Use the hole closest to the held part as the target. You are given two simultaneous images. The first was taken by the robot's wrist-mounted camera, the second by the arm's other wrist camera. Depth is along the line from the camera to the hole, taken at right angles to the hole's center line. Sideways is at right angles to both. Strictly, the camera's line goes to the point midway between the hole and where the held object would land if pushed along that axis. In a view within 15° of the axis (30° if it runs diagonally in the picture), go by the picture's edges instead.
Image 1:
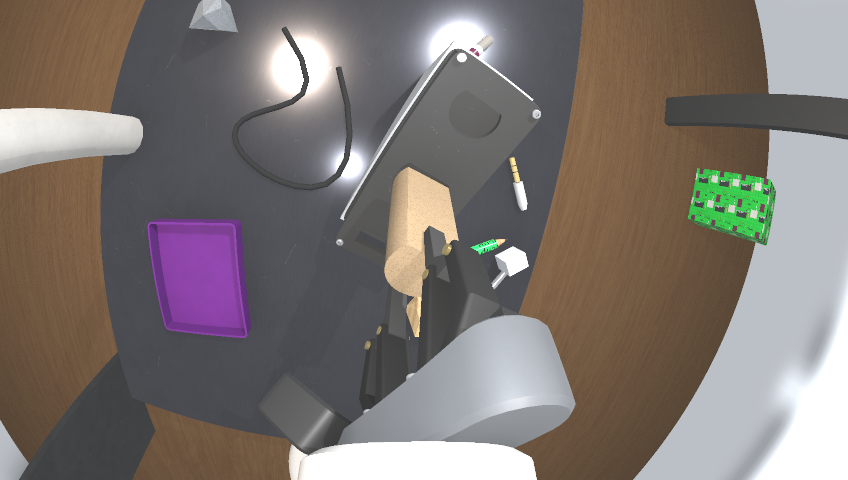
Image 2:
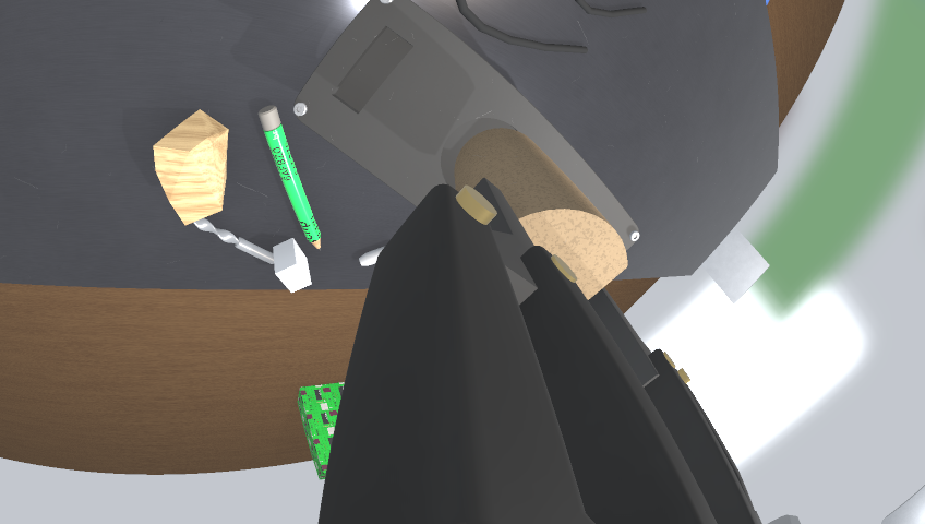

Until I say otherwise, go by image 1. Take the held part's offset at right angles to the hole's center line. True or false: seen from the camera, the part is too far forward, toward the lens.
True
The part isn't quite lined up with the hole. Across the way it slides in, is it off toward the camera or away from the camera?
toward
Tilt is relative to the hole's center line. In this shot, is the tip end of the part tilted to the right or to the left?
It's tilted to the left.
